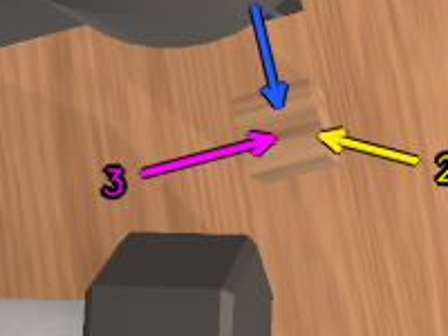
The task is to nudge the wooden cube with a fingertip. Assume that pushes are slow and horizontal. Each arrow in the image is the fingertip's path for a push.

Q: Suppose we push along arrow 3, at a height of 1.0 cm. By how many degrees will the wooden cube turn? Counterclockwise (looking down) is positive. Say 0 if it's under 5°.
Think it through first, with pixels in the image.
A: The push goes from (143, 173) to (270, 139).
In the image, it goes mostly right.
The center of mass is at (286, 132).
The push's line passes through the center of mass.
Pushing right, through the center of mass, slides it with almost no turn.
Answer: 0
